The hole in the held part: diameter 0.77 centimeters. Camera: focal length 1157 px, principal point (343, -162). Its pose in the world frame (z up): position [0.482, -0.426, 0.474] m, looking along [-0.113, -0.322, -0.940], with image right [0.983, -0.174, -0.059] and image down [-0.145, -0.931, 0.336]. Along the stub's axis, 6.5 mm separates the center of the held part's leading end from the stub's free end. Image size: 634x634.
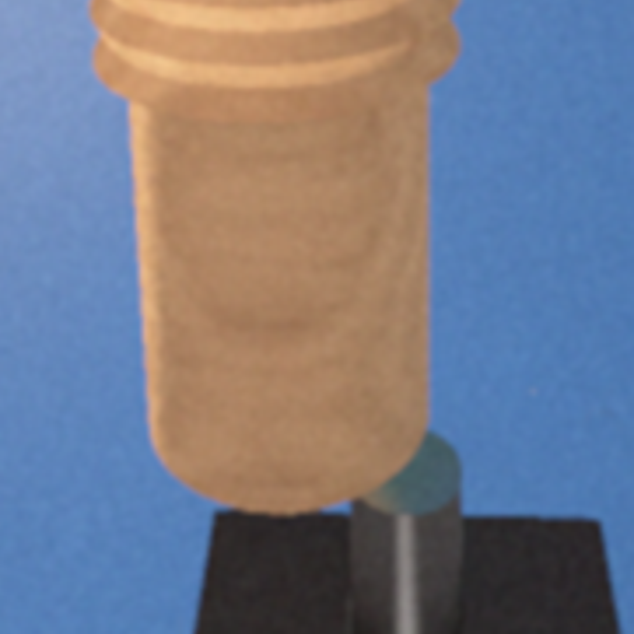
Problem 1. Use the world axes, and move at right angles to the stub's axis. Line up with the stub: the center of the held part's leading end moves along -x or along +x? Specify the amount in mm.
+x, 6.7 mm
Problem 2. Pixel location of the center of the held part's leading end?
(290, 408)
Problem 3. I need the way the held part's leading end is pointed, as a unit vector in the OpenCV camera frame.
[0.02, 0.98, 0.21]
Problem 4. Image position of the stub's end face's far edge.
(402, 425)
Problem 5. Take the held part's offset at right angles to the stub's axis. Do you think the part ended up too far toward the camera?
Yes
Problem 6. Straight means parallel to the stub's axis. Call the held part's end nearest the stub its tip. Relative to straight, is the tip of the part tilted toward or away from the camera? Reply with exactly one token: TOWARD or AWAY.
TOWARD
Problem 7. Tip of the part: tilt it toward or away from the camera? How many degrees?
Away, 3°
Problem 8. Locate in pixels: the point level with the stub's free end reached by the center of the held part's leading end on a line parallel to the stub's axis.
(293, 496)
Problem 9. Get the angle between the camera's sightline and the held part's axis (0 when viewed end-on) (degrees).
51°
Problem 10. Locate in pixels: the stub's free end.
(405, 468)
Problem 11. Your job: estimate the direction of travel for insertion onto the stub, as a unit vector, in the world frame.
[-0.15, -0.99, 0.08]
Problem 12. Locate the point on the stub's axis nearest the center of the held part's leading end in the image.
(404, 381)
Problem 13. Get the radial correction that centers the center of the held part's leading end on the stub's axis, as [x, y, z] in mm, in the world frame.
[6.7, -1.2, -2.5]
